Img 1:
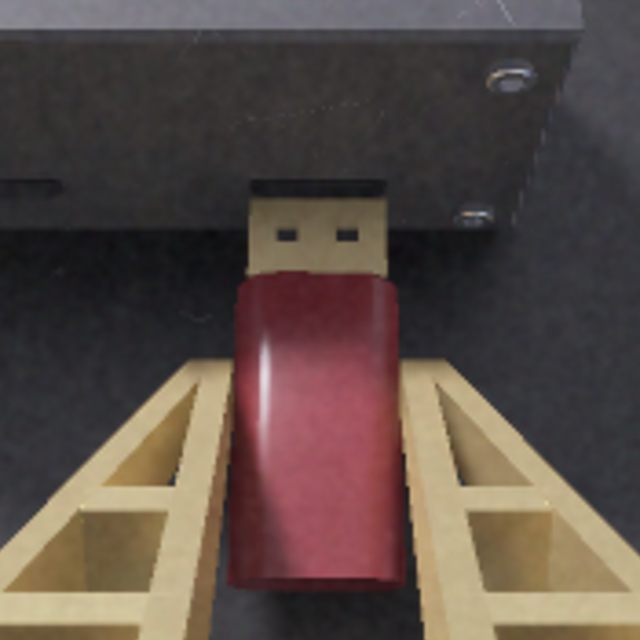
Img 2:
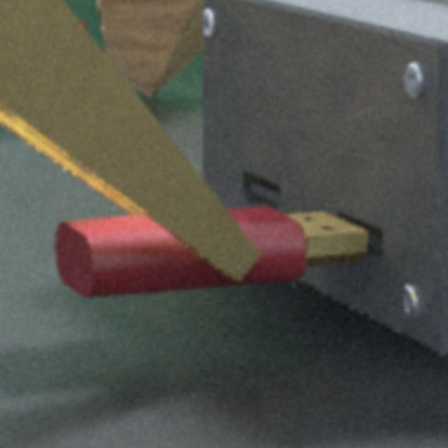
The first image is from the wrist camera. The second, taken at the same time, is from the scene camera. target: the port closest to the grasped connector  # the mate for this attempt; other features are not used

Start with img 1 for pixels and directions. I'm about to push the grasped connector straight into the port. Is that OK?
Yes. It's lined up and straight, so guide it straight in.
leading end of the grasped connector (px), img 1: [317, 206]
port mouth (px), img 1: [318, 190]
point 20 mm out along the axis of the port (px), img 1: [318, 372]
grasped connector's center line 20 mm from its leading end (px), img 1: [317, 391]
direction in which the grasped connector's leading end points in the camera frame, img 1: [0.00, -0.88, 0.47]
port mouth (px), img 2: [359, 237]
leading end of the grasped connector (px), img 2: [346, 237]
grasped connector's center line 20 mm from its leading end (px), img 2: [205, 248]
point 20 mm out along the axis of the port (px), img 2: [220, 248]
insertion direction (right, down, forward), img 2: [0.91, -0.04, 0.41]
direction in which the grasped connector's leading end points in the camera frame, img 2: [0.91, -0.04, 0.41]
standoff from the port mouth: 1.9 mm
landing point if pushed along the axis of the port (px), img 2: [359, 236]
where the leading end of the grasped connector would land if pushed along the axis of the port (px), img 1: [317, 190]
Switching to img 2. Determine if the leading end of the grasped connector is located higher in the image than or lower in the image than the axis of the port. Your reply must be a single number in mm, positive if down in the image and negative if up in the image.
-0.1
